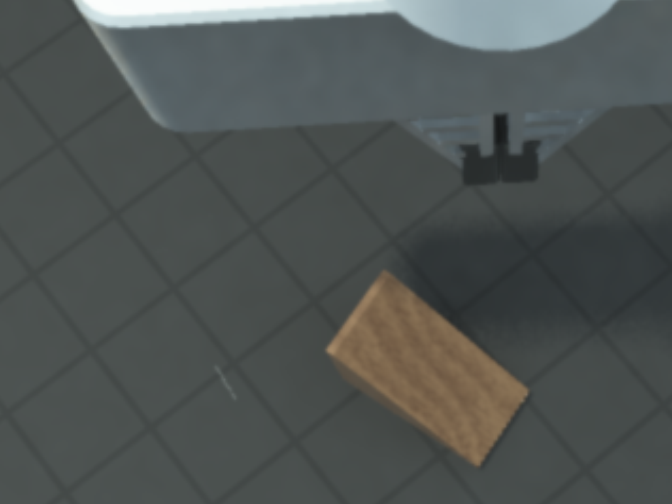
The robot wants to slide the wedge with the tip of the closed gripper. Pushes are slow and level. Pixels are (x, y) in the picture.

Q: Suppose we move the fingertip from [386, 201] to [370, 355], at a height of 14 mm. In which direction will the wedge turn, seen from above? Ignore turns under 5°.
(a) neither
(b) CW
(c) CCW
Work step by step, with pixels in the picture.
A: In the picture, it goes mostly down.
The center of mass is at [414, 364].
The push's line passes left of the center of mass.
Pushing down, left of the center of mass, turns it counterclockwise.
Answer: c
